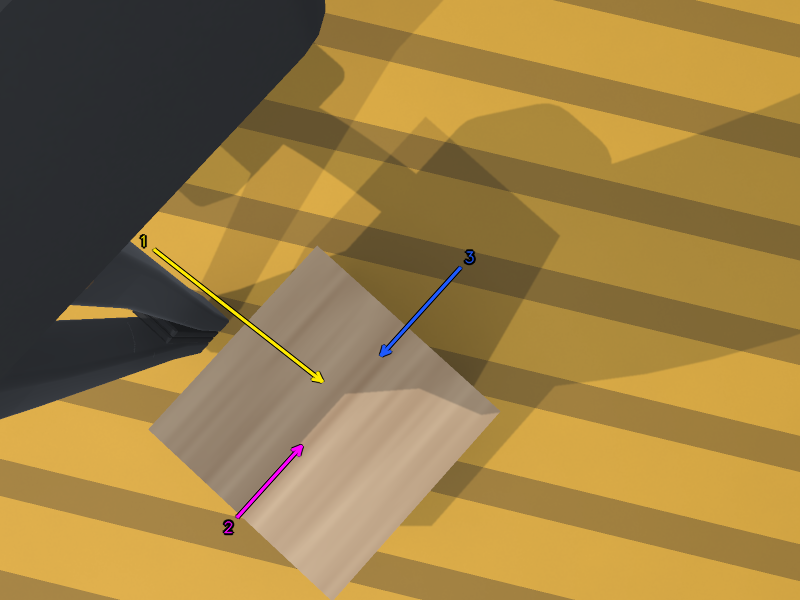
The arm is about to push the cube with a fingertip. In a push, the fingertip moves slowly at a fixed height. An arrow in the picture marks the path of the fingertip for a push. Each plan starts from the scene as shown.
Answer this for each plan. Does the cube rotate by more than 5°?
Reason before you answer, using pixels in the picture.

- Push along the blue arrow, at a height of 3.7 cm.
Center of mass: (336, 406)
Path: (460, 268) to (381, 354)
The line of the push goes through the center of mass.
That leaves almost no lever to turn it.
Answer: No

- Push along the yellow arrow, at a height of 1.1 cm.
Center of mass: (336, 406)
Path: (154, 249) to (321, 380)
Looking along the push, its line passes 0.1 cm left of the center of mass.
That leaves almost no lever to turn it.
Answer: No
